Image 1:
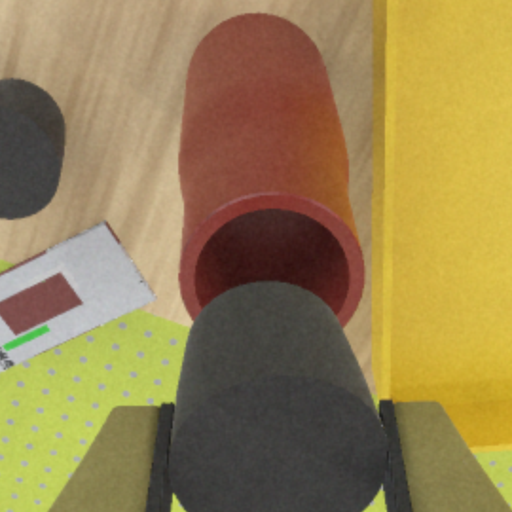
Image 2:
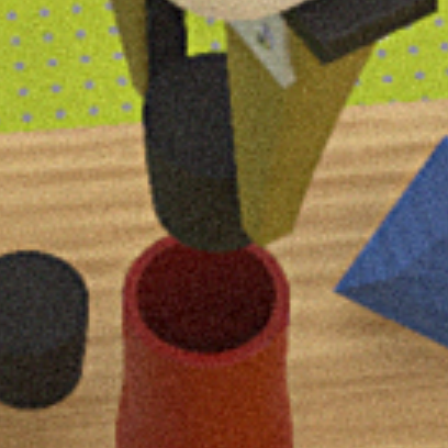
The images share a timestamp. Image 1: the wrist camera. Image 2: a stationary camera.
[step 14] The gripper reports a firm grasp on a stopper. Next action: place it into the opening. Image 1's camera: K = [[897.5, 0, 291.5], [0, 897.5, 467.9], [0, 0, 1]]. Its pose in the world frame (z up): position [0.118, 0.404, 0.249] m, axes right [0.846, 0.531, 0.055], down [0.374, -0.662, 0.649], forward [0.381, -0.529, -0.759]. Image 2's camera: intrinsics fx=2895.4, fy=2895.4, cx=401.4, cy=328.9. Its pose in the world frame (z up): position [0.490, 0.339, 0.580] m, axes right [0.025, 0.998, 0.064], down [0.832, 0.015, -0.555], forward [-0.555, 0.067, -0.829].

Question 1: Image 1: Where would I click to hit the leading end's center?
(265,352)
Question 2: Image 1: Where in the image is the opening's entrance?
(272,282)
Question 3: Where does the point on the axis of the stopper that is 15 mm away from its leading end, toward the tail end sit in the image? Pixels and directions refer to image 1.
(272,410)
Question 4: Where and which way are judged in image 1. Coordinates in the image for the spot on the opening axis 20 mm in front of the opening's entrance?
(277,342)
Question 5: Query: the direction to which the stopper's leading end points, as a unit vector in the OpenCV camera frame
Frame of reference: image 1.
[-0.09, -0.65, 0.76]
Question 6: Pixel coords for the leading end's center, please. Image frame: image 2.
(216,199)
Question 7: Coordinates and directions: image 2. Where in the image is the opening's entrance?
(206,295)
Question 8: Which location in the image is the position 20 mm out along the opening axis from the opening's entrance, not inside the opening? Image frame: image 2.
(206,236)
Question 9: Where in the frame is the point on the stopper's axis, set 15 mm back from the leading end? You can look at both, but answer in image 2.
(218,153)
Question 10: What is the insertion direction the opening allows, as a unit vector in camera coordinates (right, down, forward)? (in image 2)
[-0.06, 0.56, 0.83]
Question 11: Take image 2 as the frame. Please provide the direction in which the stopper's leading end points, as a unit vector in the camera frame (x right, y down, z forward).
[-0.08, 0.53, 0.84]
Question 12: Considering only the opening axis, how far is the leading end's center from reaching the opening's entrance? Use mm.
27.6 mm
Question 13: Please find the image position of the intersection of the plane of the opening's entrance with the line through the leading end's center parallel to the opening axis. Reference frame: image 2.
(214,281)
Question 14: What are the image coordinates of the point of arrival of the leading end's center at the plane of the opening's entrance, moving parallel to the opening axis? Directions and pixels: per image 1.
(260,266)
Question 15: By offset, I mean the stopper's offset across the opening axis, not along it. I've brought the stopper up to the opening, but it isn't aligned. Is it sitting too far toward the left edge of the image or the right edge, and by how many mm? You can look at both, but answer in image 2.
The right edge, 1.6 mm
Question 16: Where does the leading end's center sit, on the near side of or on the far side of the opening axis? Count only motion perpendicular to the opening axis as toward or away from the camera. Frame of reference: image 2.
Far side
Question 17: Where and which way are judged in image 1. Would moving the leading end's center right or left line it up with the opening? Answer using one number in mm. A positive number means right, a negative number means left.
+1.9
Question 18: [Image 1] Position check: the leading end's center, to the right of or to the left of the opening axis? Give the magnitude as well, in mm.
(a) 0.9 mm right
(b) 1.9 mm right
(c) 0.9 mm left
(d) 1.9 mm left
d
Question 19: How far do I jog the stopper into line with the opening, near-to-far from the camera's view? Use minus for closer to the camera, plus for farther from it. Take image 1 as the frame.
+3.3 mm
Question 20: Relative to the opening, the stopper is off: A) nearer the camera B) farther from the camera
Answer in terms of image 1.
A
